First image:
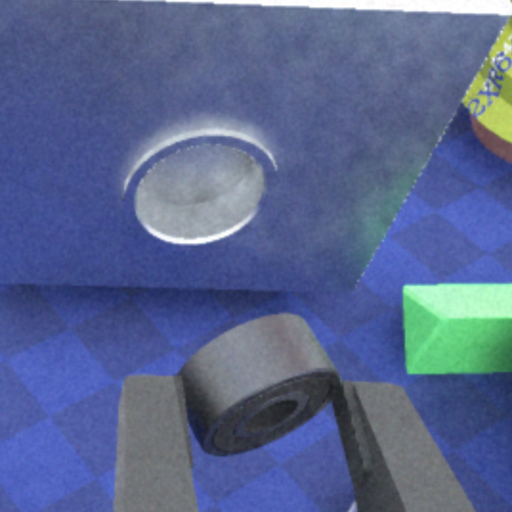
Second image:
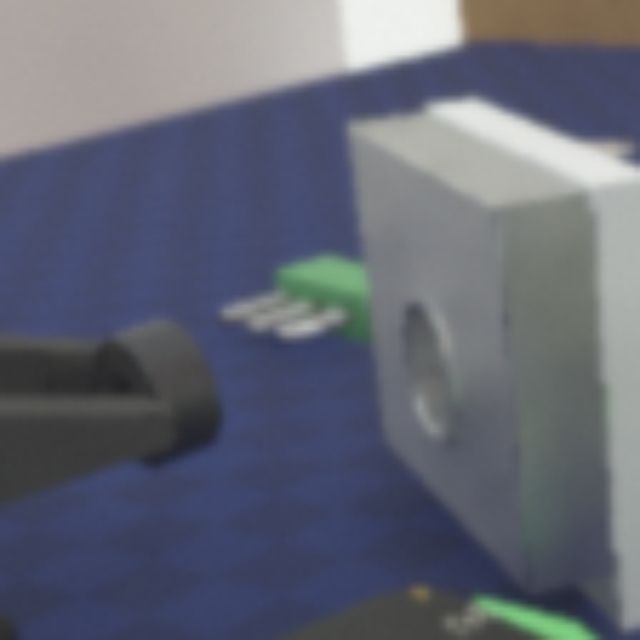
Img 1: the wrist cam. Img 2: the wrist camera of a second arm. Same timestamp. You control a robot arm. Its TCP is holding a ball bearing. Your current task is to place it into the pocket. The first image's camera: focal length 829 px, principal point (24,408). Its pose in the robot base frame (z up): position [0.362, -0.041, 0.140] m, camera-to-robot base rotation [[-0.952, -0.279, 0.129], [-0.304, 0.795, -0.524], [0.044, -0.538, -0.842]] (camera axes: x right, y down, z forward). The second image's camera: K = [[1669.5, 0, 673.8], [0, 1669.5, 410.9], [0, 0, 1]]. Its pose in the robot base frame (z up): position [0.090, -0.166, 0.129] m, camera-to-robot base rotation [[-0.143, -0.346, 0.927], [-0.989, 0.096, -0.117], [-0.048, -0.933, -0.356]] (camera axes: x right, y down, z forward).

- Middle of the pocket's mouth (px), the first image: (199,197)
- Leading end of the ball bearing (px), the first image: (239,361)
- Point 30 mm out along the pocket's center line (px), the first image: (222,330)
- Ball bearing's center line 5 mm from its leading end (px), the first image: (255,389)
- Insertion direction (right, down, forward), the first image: [0.00, -0.84, 0.54]
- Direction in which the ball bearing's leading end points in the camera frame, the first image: [-0.34, -0.82, 0.46]
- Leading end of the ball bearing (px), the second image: (183,385)
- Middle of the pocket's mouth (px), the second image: (426,369)
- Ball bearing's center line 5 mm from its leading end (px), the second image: (156,394)
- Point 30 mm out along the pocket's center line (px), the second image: (250,404)
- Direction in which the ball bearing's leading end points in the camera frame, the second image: [0.69, -0.32, 0.65]
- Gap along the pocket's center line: 39.9 mm
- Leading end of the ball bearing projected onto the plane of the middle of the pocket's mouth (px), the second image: (422,339)
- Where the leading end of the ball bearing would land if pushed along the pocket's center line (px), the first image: (206,174)

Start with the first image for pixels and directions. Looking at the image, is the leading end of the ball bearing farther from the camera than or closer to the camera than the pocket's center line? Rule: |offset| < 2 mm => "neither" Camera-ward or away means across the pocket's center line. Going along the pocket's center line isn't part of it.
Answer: Closer

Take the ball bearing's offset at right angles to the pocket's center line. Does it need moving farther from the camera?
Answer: Yes.

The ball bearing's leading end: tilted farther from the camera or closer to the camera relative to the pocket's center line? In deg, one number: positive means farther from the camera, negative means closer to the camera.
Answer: -9

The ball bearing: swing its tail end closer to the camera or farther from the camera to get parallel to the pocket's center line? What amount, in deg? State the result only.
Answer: Closer, 9 deg

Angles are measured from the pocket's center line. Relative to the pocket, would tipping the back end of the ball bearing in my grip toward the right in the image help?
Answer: No

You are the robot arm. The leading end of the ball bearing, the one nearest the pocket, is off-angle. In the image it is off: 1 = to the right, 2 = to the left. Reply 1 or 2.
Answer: 2

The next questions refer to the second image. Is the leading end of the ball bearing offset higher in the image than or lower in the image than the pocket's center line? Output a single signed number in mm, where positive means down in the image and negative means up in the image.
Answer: -5.1

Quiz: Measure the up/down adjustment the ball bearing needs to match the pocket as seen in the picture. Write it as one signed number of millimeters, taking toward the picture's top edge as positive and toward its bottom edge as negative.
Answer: -5.1 mm
